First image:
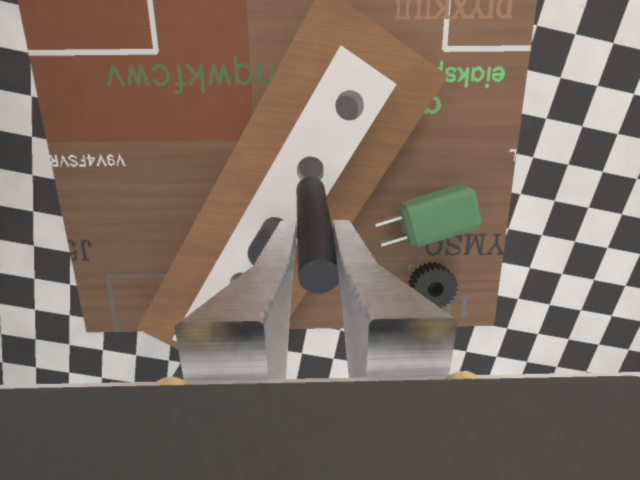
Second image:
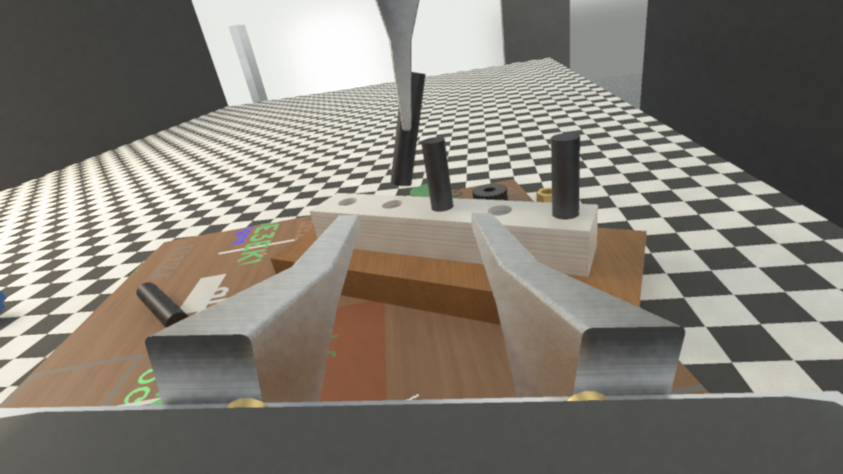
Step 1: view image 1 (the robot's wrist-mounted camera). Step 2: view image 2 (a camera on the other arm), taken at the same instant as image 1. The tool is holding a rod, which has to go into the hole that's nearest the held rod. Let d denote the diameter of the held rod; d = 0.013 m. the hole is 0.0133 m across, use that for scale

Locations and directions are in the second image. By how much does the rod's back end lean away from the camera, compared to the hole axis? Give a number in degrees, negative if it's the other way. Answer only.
3

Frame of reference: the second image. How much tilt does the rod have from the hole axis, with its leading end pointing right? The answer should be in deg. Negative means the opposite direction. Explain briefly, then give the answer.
Leading end at [401, 183]
50 mm back along its center line: [411, 97]
If it were straight, that would be at [385, 98]
The difference has a component of 25.9 px right
At about 1.79 px/mm, that's 25.9 / 1.79 = 14.5 mm
Its back end leans asin(14.5 / 50) = 17° that way, so its leading end points left
So: -17
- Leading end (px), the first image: [310, 190]
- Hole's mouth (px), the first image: [310, 170]
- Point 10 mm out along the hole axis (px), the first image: [310, 172]
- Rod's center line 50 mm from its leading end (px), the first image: [316, 252]
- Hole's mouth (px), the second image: [392, 204]
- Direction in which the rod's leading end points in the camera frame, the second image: [-0.13, 0.92, 0.38]
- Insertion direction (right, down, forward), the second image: [0.15, 0.88, 0.45]
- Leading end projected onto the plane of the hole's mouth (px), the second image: [404, 202]
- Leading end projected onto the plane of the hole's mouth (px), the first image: [310, 186]

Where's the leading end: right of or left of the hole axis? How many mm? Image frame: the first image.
Right, 0.1 mm
